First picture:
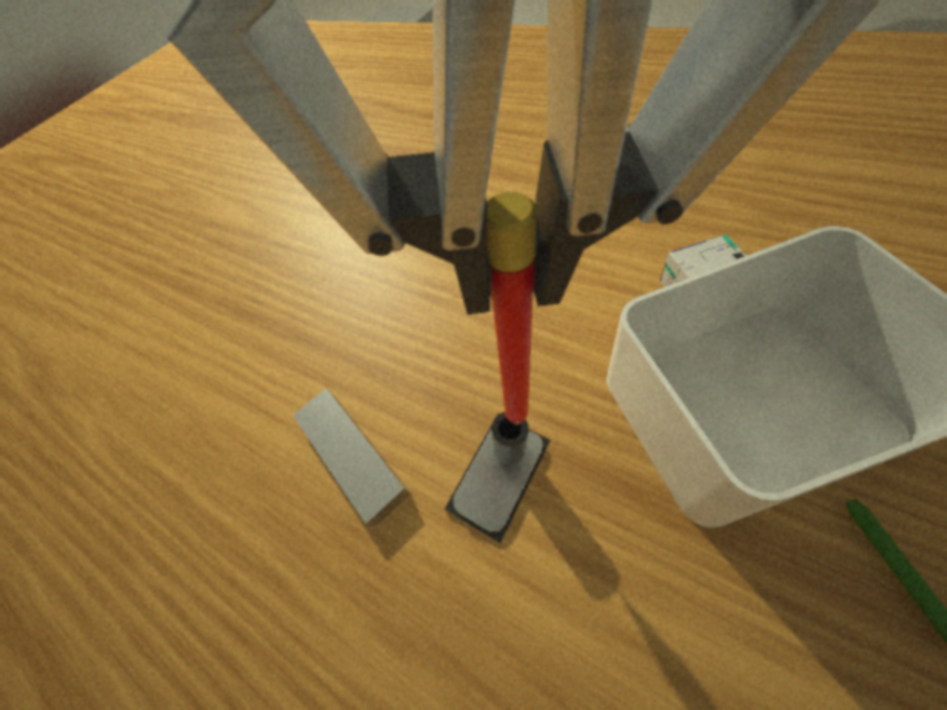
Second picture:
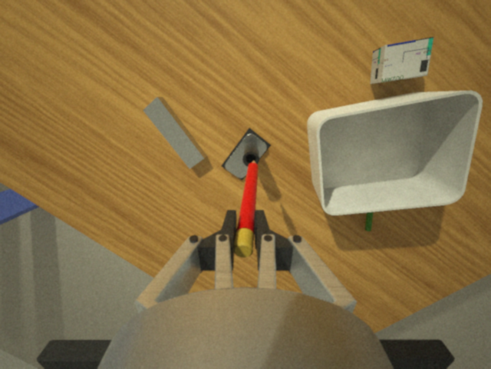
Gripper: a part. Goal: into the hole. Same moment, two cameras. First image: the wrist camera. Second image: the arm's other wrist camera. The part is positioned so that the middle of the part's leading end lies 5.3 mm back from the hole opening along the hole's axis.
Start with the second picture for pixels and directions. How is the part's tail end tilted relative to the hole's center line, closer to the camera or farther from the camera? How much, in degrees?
Closer, 0.1 degrees
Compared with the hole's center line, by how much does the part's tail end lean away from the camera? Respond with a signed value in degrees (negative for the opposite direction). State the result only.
-0.1
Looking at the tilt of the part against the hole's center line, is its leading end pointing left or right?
Right
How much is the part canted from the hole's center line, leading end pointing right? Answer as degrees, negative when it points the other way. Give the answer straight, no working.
2.5
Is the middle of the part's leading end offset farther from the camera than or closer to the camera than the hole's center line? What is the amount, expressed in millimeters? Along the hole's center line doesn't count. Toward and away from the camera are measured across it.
Closer, 0.3 mm
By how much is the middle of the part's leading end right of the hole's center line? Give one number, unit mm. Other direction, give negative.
3.6
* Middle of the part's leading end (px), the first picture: [517, 423]
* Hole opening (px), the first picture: [510, 428]
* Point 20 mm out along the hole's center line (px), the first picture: [510, 415]
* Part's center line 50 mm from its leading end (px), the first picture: [515, 386]
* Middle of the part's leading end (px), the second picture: [253, 161]
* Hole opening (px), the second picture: [250, 159]
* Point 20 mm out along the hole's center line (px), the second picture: [250, 165]
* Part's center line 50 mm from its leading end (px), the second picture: [251, 179]
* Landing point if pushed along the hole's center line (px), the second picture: [253, 159]
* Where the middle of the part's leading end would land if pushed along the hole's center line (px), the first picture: [516, 426]
